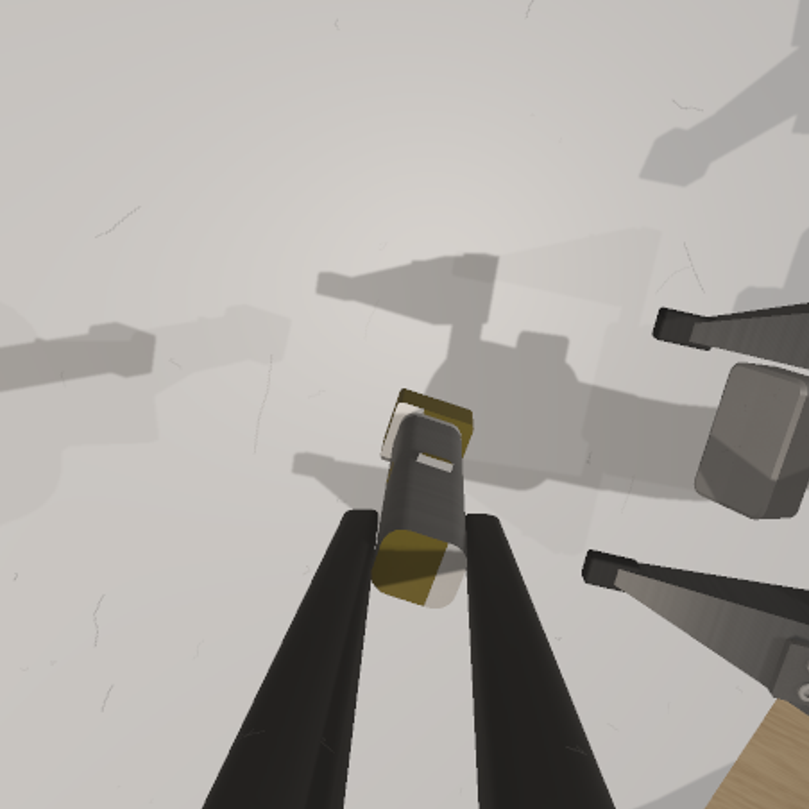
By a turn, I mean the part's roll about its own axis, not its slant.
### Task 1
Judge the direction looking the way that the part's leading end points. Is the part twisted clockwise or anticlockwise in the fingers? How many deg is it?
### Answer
Clockwise, 16.8 degrees
